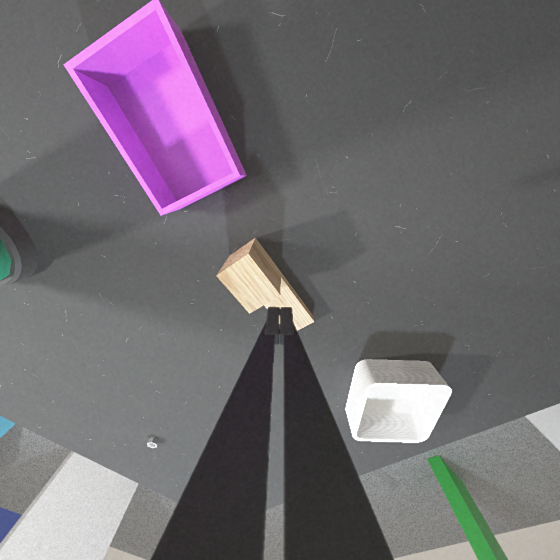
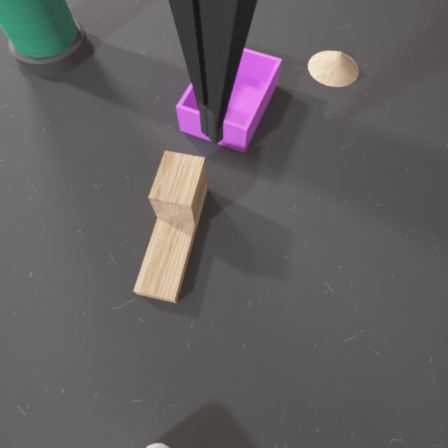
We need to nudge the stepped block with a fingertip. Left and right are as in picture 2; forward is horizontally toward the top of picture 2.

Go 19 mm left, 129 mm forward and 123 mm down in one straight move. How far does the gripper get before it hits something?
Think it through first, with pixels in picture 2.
Path of the gripper's tip: (212, 135) to (200, 116)
Height above the table: 117 mm to -6 mm
After 119 mm, a finger hits the tray at (201, 115).
Answer: About 119 mm
